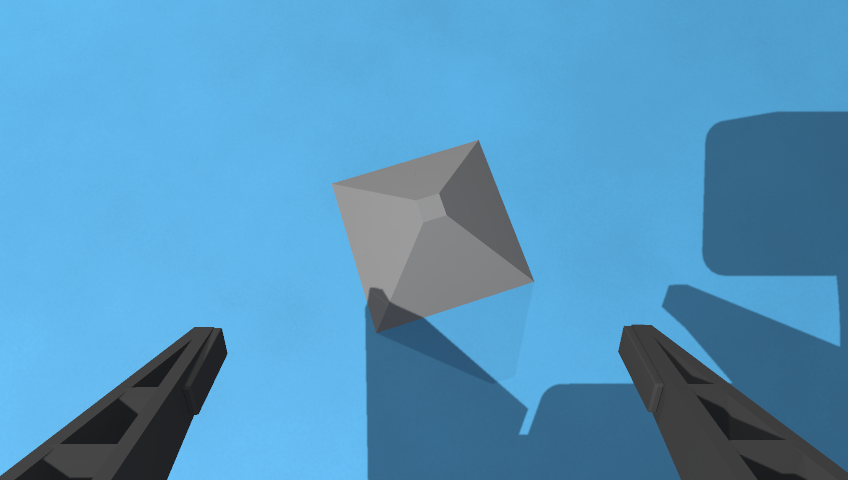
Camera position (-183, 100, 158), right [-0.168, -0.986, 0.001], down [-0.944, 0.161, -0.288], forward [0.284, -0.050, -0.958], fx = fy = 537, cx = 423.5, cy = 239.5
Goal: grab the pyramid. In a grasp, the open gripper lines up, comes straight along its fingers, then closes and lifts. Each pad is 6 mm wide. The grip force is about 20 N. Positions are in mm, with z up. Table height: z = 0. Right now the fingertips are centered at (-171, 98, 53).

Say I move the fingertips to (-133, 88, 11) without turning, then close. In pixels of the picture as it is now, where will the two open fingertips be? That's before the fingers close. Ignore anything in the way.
(301, 217) and (564, 216)

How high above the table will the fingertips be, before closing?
11 mm

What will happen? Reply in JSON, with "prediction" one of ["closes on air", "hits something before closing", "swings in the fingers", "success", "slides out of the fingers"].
{"prediction": "slides out of the fingers"}

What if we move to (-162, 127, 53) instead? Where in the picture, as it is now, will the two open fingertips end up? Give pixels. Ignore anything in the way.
(69, 316) and (459, 314)

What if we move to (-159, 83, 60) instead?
(286, 258) and (692, 256)

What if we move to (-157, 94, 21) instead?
(281, 295) and (575, 293)
